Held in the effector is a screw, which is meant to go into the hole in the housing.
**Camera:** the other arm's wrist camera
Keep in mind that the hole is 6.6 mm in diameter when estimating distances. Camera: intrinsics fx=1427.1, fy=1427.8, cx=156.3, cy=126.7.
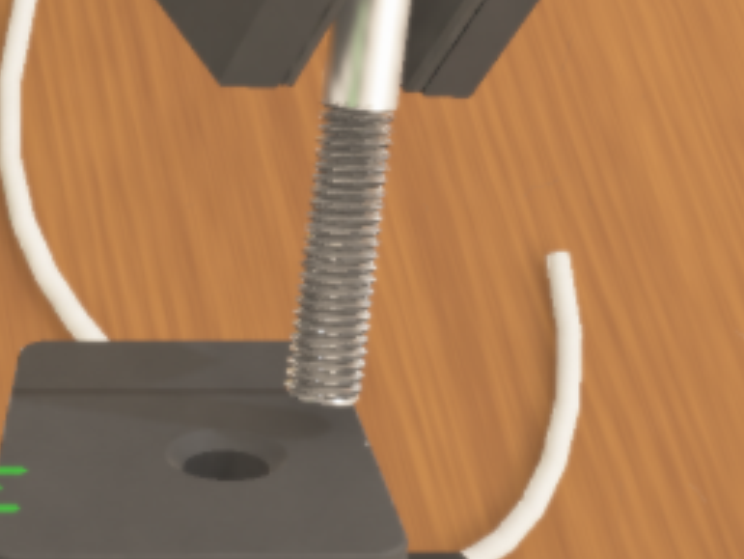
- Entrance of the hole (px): (226, 453)
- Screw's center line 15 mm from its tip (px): (345, 204)
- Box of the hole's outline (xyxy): [182, 435, 270, 472]
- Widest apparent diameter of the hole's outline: 89 px
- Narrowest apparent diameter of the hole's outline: 38 px
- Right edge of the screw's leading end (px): (359, 399)
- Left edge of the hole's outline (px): (182, 451)
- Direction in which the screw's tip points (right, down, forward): [-0.11, 0.99, 0.12]
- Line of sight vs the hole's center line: 65°
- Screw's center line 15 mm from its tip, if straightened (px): (328, 207)
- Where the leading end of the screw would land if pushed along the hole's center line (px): (320, 427)
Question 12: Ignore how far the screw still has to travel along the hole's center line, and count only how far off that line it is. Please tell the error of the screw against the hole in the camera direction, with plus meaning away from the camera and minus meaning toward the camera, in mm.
+6 mm
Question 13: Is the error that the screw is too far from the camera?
Yes
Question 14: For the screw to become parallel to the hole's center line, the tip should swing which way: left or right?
Right
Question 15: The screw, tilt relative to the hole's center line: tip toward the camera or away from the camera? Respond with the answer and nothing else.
Toward
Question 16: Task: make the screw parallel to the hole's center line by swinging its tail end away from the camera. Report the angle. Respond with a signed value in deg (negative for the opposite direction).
-5
